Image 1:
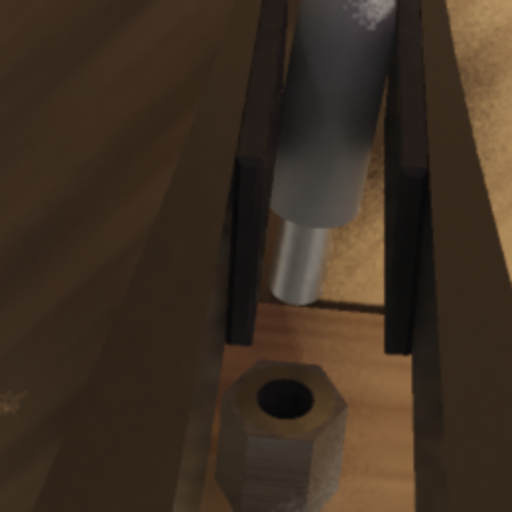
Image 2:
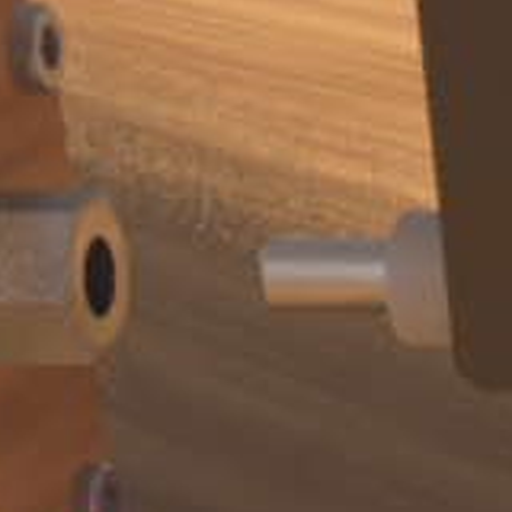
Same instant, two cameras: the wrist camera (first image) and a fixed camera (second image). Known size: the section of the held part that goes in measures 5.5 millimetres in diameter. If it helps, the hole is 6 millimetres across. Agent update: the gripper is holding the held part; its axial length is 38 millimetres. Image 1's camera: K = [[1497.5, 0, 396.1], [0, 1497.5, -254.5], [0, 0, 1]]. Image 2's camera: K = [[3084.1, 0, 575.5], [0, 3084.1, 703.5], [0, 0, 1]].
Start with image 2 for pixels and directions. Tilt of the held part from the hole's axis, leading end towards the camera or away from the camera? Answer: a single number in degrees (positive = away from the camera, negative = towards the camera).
+4
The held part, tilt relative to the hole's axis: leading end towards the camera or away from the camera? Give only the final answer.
away
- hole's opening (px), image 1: [285, 399]
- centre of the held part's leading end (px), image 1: [294, 292]
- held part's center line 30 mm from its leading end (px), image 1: [345, 27]
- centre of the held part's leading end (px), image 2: [267, 274]
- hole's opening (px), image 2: [99, 276]
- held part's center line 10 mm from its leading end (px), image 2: [397, 276]
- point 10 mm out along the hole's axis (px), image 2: [228, 276]
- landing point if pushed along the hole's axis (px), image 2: [99, 274]
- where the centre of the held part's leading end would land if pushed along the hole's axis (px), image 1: [283, 400]
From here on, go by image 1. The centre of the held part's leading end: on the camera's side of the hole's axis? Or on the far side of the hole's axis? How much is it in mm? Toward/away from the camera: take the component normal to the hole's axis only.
camera's side, 0.1 mm
